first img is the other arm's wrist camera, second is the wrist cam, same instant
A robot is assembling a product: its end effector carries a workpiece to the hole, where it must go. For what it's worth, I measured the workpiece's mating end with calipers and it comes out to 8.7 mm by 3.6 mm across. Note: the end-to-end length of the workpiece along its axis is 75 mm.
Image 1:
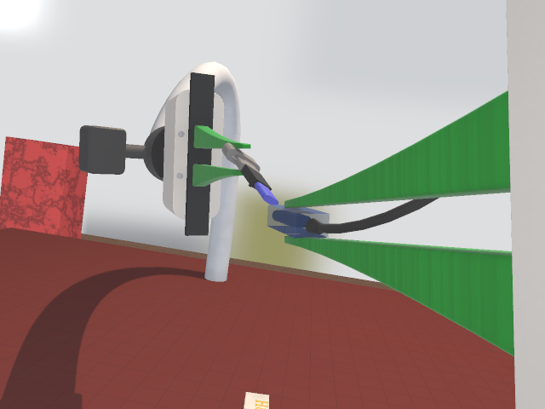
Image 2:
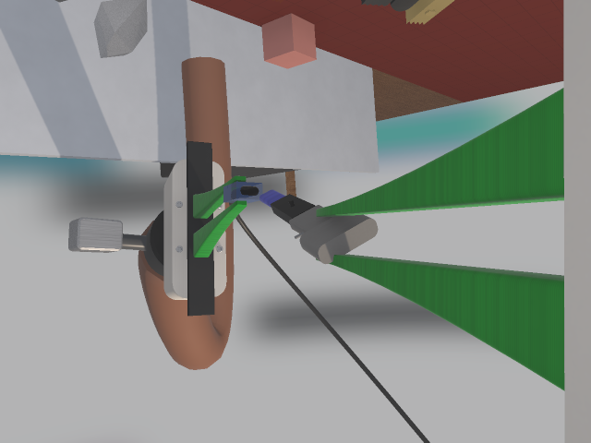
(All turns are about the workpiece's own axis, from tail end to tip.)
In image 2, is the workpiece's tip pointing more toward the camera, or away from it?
away

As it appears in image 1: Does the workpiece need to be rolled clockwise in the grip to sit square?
no

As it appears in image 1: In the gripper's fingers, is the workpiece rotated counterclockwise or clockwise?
clockwise
